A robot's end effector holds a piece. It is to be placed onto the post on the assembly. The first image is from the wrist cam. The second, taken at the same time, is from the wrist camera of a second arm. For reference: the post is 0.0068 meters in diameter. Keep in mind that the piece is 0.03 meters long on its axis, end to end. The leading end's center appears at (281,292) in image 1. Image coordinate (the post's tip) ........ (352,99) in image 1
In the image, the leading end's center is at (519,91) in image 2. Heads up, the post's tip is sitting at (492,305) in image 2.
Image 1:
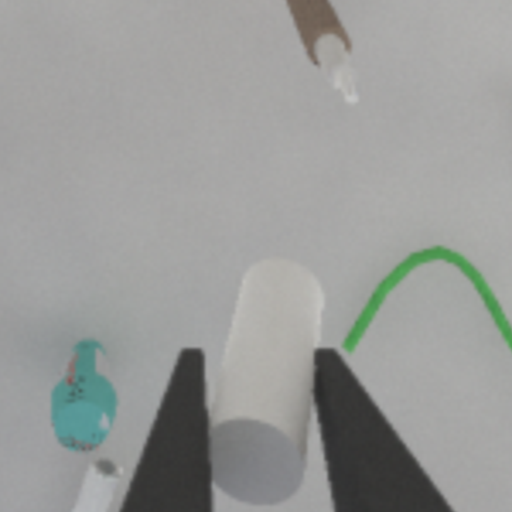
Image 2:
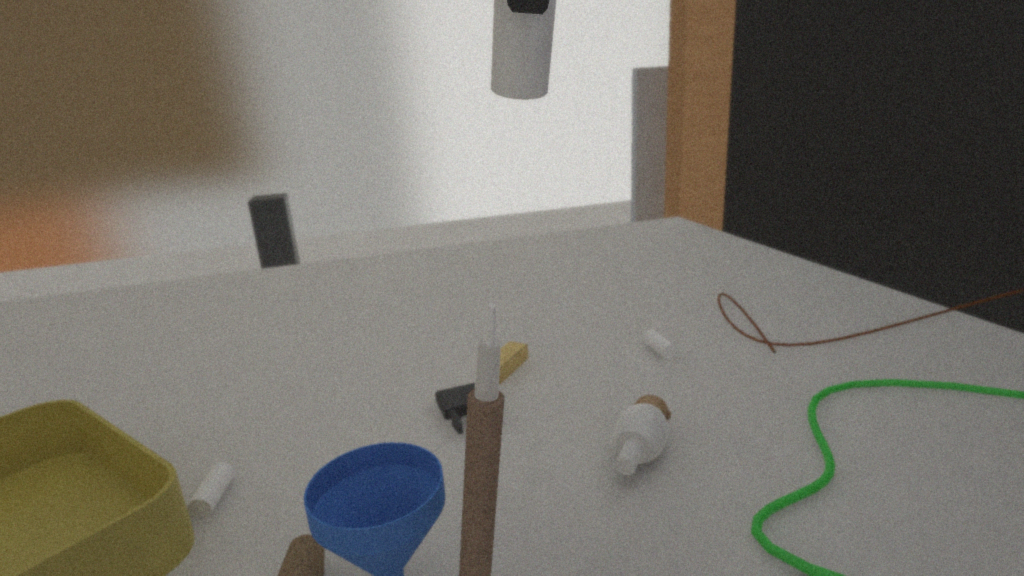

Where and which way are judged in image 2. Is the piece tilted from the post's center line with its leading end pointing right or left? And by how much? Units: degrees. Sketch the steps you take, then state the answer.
Leading end at (519,91)
10 mm back along its center line: (522,37)
If it were straight, that would be at (523,36)
The difference has a component of 0.4 px left
At about 5.26 px/mm, that's 0.4 / 5.26 = 0.1 mm
Its tail end leans asin(0.1 / 10) = 1° that way, so its leading end points right
Answer: right, 1°
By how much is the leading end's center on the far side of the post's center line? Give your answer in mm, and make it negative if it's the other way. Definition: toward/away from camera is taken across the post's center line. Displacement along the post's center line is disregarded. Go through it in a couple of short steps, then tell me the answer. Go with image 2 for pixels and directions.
Image 2: leading end at (519,91), post at (492,305)
Image 1: leading end at (281,292), post at (352,99)
Let g be the gap along the axis, d the offset away from image 2's camera, and s the offset to the right in image 2
s ≈ 2.9 mm
In image 2 it looks 42.6 mm out along the axis: 0.92 g + 0.39 d = 42.6
In image 1 it looks -20.6 mm across the axis (right is positive): 0.93 d - 0.38 s = -20.6
Solving: g = 55.2 mm, d = -21.0 mm
Answer: -21.0
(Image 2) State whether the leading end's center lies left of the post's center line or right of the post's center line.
right
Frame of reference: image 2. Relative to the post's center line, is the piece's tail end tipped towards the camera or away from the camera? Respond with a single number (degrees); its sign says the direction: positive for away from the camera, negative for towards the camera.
-13
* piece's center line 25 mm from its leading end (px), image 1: (258,428)
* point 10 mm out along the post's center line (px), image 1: (363,121)
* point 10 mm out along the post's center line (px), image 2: (494,270)
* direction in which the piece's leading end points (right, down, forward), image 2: [-0.06, 0.82, 0.56]
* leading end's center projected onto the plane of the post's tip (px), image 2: (501,341)
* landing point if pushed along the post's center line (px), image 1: (248,118)
